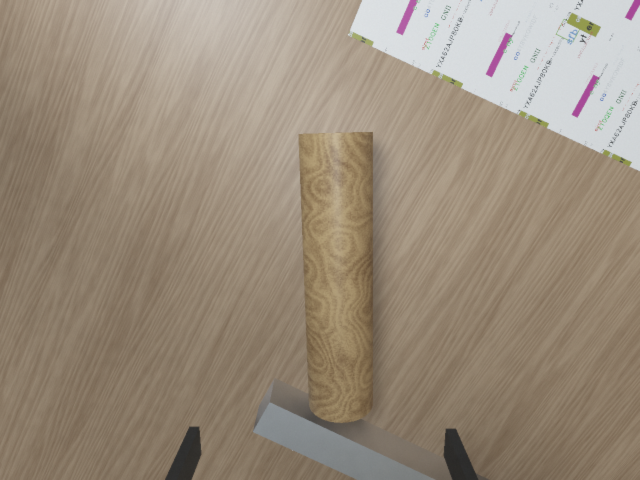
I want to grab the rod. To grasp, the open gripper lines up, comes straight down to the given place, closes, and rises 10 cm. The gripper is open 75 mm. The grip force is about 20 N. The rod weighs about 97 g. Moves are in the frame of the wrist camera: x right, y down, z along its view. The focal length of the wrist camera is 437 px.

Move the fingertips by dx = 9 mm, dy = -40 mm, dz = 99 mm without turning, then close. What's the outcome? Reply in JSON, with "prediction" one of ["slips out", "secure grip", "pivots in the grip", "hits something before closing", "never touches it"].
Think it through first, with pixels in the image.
Open fingertips: [268, 279] and [408, 279]
Their height above the table: 18 mm
Way in: clear.
The fingers overlap it by 18 mm from their tips.
Width at the pads: 36 mm
Once gripped, the pads press on it about 5° from head-on.
Weight: about 97 g
Center of mass: [338, 277], 2 mm horizontally from the middle of where it's gripped
The pads can hold that.
Answer: {"prediction": "secure grip"}

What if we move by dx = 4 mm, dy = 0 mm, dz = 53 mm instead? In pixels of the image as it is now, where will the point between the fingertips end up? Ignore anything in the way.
[330, 383]

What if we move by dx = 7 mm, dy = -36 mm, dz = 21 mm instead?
[342, 312]

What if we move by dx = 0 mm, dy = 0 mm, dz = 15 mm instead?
[321, 419]

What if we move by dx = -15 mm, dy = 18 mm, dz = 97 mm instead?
[292, 390]

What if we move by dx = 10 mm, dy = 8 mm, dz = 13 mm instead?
[352, 445]

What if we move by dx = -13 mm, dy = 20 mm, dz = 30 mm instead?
[286, 456]

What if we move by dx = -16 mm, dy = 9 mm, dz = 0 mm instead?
[269, 467]
